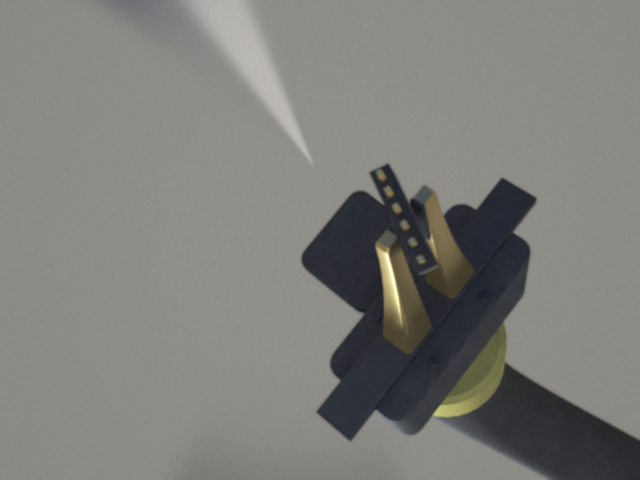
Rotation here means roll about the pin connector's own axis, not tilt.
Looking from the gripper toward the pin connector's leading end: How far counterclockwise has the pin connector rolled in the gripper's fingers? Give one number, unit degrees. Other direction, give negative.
+27.5
